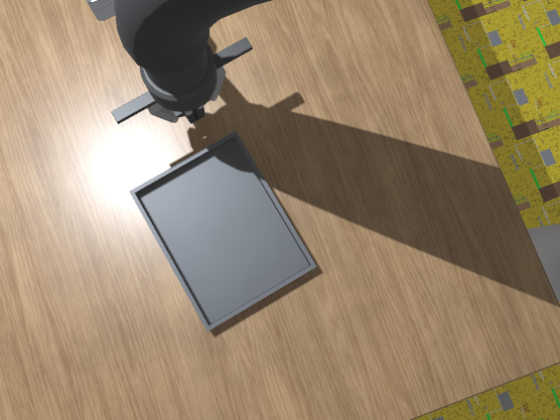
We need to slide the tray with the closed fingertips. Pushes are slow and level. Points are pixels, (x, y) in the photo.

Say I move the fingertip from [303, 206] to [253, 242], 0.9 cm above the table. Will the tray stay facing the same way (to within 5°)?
No
